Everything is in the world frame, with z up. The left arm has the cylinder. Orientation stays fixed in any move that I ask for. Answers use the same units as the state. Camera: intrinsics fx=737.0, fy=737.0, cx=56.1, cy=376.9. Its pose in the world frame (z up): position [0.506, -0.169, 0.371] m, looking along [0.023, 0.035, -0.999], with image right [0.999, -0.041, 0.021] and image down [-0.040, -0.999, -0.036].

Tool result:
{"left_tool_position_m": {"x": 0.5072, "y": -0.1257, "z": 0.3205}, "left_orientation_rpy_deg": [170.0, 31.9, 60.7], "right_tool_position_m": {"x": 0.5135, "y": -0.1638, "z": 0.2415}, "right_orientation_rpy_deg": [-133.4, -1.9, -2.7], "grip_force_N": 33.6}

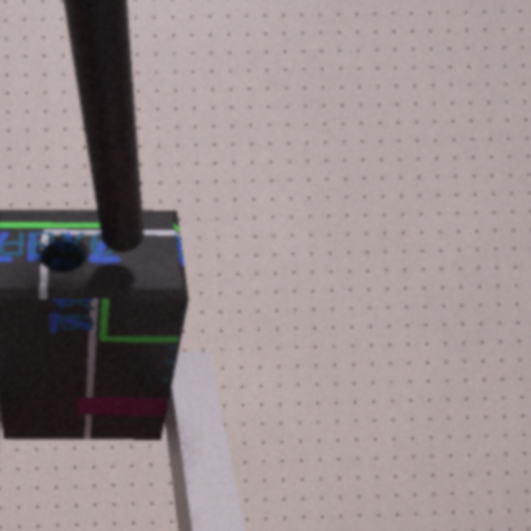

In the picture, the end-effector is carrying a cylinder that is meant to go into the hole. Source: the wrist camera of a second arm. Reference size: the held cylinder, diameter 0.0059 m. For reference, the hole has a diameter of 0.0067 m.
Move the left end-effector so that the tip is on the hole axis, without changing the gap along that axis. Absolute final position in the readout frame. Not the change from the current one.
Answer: {"x": 0.4990, "y": -0.1232, "z": 0.3187}
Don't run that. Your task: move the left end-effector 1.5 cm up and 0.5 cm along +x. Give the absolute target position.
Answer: {"x": 0.5122, "y": -0.1257, "z": 0.3355}
